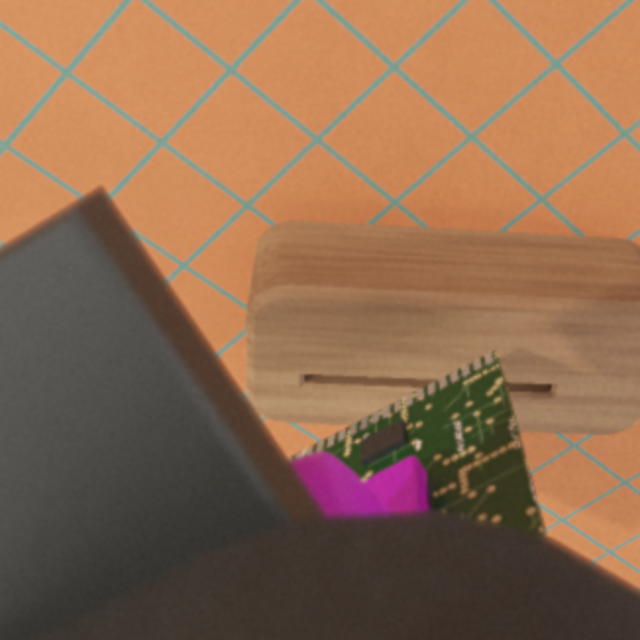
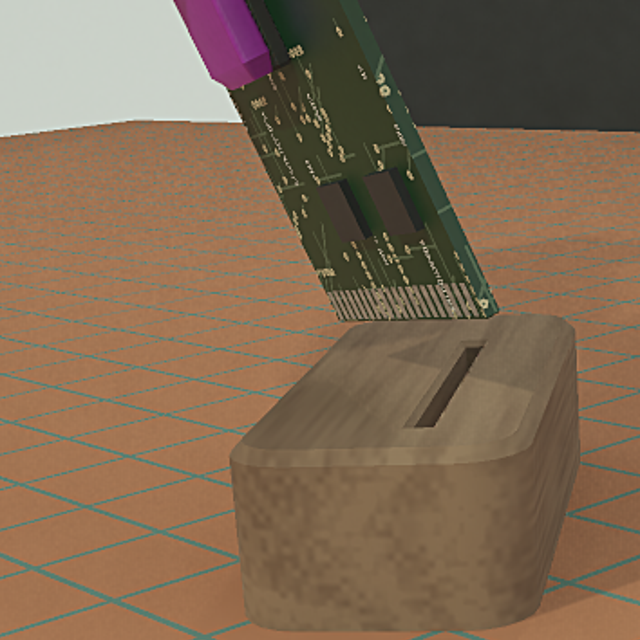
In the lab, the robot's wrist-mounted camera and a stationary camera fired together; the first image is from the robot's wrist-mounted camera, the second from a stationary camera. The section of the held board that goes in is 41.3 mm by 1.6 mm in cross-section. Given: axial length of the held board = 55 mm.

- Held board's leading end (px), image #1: [381, 413]
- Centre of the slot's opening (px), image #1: [429, 386]
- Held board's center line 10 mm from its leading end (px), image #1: [380, 443]
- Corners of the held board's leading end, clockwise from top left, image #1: [268, 467], [493, 350], [498, 358], [273, 475]
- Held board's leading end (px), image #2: [412, 317]
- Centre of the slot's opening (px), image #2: [449, 379]
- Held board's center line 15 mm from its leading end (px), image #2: [351, 189]
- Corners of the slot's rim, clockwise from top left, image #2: [465, 341], [482, 340], [430, 425], [409, 426]
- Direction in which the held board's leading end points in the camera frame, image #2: [0.43, 0.86, 0.27]
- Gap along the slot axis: 8.7 mm
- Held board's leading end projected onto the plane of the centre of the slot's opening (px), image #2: [418, 397]
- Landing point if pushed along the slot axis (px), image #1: [380, 374]
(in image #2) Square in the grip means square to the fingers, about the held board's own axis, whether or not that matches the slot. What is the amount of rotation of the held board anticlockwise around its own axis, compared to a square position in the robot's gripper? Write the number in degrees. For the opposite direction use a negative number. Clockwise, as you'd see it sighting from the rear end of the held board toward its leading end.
-1
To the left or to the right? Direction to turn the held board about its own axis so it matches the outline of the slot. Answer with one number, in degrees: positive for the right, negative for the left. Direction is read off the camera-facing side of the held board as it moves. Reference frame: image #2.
-34
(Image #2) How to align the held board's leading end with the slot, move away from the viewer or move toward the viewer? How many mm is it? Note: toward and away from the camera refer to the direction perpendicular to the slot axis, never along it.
7.8 mm away
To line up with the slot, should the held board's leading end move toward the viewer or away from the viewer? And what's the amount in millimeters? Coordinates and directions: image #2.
7.8 mm away
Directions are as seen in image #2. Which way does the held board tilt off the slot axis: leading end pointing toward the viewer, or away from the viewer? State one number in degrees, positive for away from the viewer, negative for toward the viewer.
0
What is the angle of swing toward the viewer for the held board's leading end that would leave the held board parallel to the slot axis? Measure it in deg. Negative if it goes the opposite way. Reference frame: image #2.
0
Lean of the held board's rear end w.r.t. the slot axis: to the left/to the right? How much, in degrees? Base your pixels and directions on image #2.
21° left
